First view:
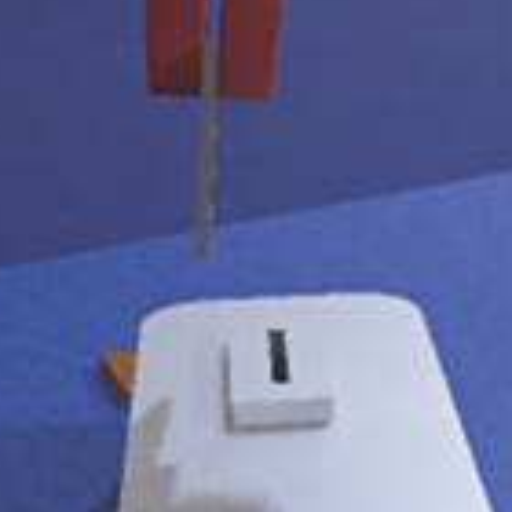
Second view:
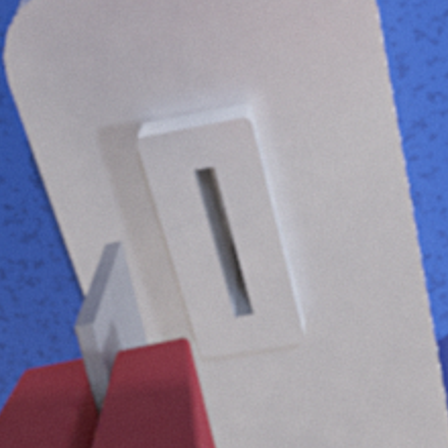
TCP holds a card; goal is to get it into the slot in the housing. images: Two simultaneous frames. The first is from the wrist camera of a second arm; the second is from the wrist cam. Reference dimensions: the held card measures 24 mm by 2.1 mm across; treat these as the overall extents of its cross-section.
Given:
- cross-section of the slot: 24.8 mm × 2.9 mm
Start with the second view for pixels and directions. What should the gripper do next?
Swing the card's back end 18 deg away from the camera, pivoting on its leading end. Move the card 10 mm right and 4 mm towards the camera. Then push it straight in.
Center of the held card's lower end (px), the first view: [202, 260]
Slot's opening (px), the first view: [278, 355]
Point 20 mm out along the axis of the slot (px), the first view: [273, 233]
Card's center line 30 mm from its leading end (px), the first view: [211, 64]
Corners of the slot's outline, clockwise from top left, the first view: [267, 329], [284, 329], [291, 383], [271, 384]
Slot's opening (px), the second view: [224, 244]
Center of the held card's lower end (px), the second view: [136, 330]
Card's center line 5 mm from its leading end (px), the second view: [133, 343]
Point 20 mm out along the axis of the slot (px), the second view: [218, 334]
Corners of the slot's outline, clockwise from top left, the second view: [193, 170], [214, 166], [254, 314], [234, 317]
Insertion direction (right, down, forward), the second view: [0.07, -0.56, 0.82]
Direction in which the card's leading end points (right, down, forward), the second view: [0.05, -0.28, 0.96]
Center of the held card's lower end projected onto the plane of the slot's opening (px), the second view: [147, 258]
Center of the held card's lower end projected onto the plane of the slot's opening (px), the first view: [207, 359]
